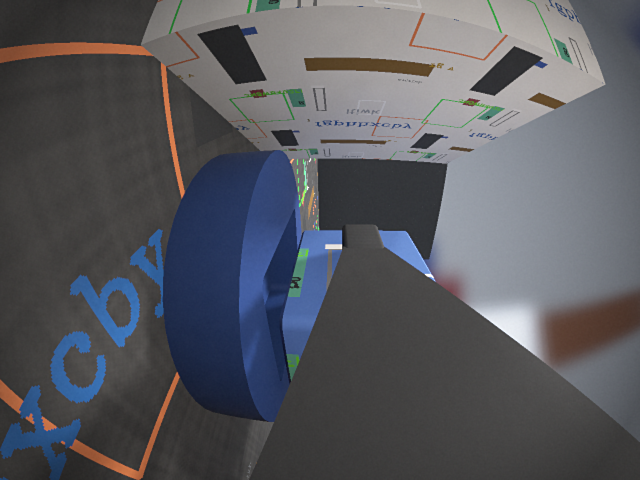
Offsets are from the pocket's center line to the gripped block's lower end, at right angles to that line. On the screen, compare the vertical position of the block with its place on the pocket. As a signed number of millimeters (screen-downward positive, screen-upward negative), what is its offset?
+8.6 mm
